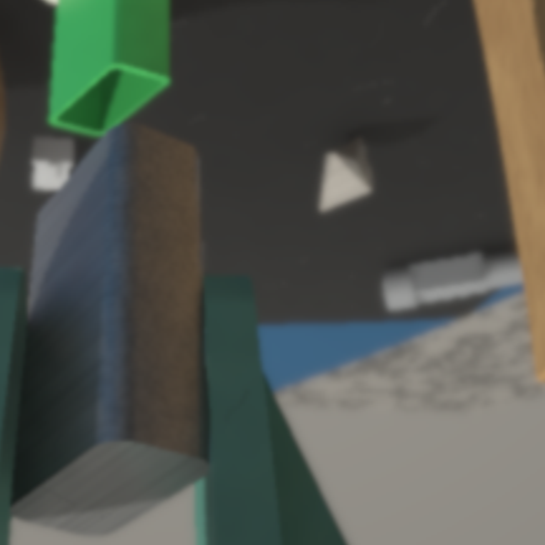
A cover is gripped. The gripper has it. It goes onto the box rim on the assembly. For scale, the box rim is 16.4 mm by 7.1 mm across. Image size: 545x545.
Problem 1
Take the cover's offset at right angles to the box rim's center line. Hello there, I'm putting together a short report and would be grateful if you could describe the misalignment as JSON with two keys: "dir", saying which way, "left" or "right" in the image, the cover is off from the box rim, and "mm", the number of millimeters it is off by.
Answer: {"dir": "right", "mm": 1.2}
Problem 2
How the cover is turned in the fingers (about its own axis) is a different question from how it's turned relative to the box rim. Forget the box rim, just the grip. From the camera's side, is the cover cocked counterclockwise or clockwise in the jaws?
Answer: clockwise
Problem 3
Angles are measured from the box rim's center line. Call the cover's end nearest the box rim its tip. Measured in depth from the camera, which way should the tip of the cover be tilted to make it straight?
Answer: Toward the camera
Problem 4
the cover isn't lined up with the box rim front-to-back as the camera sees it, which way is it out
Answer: forward, toward the camera
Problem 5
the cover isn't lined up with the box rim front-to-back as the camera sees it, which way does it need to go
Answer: back, away from the camera
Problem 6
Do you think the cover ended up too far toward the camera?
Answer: Yes
